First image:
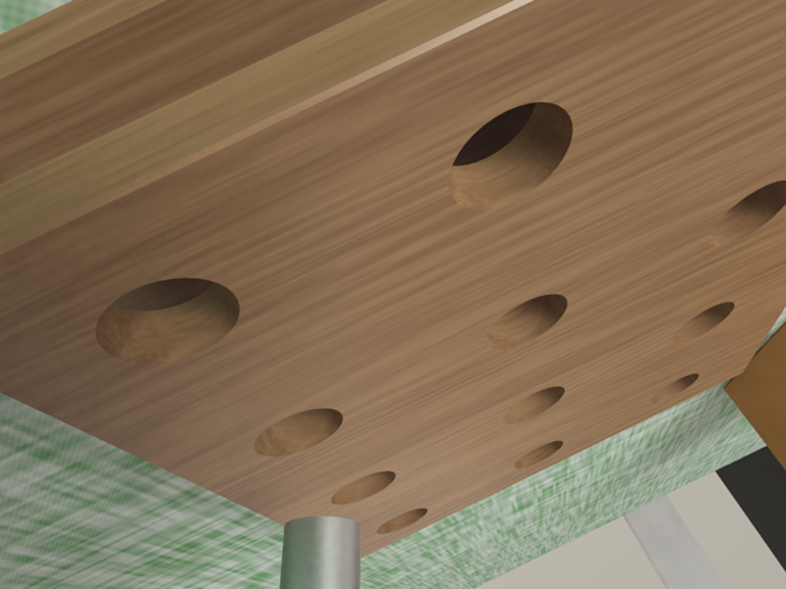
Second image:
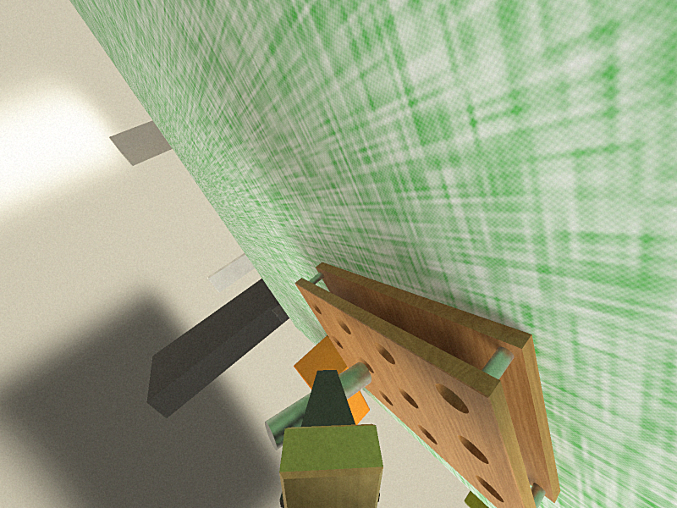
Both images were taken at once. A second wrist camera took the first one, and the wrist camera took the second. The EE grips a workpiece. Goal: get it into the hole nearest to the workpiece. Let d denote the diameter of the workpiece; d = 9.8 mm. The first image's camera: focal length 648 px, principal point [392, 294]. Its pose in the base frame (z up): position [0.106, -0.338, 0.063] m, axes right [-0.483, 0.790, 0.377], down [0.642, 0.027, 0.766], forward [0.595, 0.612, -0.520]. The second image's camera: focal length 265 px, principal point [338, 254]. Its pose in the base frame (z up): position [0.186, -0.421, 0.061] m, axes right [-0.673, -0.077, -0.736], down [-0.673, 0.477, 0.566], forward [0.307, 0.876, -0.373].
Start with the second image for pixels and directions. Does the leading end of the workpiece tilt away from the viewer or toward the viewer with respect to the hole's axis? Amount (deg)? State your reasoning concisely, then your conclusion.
If it were straight, the workpiece would be seen about 80° from end-on
It's seen about 62° from end-on
Its rear end leans 80 - 62 = 18° toward the viewer, so its leading end points away from the viewer
Answer: away, 18°

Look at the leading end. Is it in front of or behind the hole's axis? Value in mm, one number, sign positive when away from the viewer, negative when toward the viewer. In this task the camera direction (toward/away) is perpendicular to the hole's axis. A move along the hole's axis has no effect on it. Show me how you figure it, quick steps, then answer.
The second image: leading end at [363, 372], hole at [384, 353]
The first image: leading end at [322, 526], hole at [299, 433]
Let g be the gap along the axis, d the offset away from the second image's camera, and s the offset to the right in the second image
s ≈ -0.7 mm
In the second image it looks 12.4 mm out along the axis: 0.96 g + 0.27 d = 12.4
In the first image it looks -1.0 mm across the axis (right is positive): 0.88 d + 0.48 s = -1.0
Solving: g = 13.1 mm, d = -0.8 mm
Answer: -0.8

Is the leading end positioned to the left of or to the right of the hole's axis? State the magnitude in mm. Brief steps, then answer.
Leading end at [363, 372], hole at [384, 353]
Gap along the axis ≈ 13.1 mm
Pushed straight in, it lands at [383, 351]
Its miss has a component of 1.7 px to the left
Scale that way ≈ 2.32 px/mm
Offset = 1.7 / 2.32 = 0.7 mm
Answer: left, 0.7 mm

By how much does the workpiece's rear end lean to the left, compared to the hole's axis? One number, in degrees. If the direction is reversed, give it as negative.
+10
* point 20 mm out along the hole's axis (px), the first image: [349, 577]
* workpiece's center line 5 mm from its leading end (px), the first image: [321, 568]
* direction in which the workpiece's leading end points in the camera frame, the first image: [-0.02, -0.83, 0.56]
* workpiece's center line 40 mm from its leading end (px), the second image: [281, 428]
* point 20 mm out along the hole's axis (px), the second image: [353, 385]
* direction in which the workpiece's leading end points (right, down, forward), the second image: [0.79, -0.25, 0.56]
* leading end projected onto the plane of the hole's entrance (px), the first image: [292, 436]
